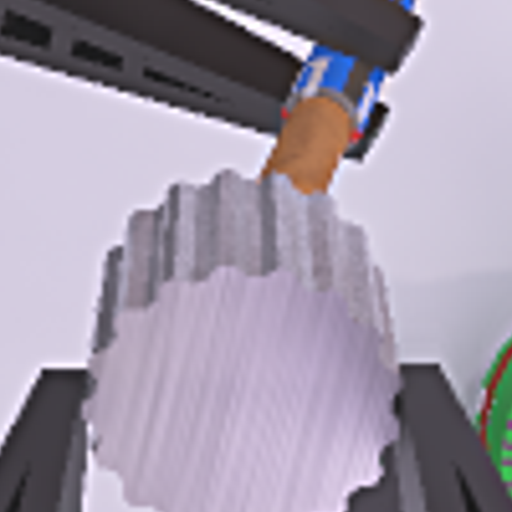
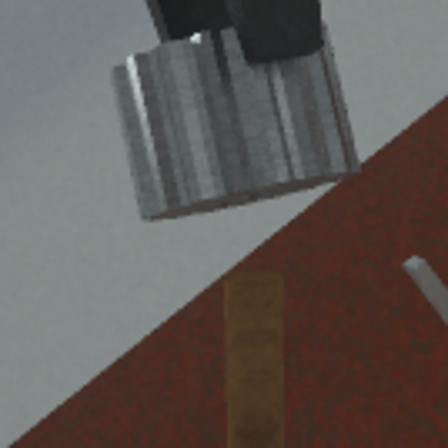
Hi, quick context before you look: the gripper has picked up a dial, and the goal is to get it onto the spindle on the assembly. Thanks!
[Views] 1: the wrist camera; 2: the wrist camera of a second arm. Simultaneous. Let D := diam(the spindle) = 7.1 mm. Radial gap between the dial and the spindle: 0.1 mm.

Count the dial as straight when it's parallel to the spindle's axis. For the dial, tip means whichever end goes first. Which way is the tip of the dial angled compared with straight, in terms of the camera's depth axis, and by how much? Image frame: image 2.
Toward the camera, 13°
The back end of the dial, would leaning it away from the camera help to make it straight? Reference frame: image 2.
No
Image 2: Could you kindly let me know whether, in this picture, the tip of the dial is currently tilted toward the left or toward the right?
The tip is tilted toward the right.
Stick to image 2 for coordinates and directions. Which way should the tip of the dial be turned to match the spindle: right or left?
Left
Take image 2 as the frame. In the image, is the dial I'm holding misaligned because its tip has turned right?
Yes
